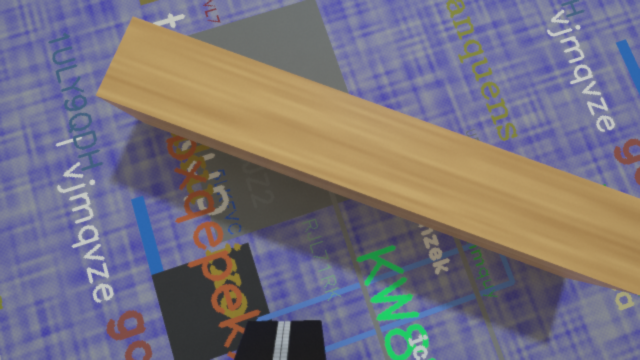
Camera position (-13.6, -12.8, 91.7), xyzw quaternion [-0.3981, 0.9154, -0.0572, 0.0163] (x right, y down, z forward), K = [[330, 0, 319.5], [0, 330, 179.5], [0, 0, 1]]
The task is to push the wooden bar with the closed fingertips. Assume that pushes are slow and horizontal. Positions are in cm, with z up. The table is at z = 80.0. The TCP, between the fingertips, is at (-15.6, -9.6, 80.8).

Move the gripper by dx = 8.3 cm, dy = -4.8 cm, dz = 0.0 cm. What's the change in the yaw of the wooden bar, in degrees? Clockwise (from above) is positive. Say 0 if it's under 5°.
24

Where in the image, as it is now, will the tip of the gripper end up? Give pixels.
(226, 53)

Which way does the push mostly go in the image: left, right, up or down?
up

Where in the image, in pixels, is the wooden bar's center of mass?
(368, 159)

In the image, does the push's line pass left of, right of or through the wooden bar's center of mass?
Left of it

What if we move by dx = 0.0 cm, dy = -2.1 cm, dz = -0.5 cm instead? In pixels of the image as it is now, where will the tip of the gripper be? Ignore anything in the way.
(331, 286)
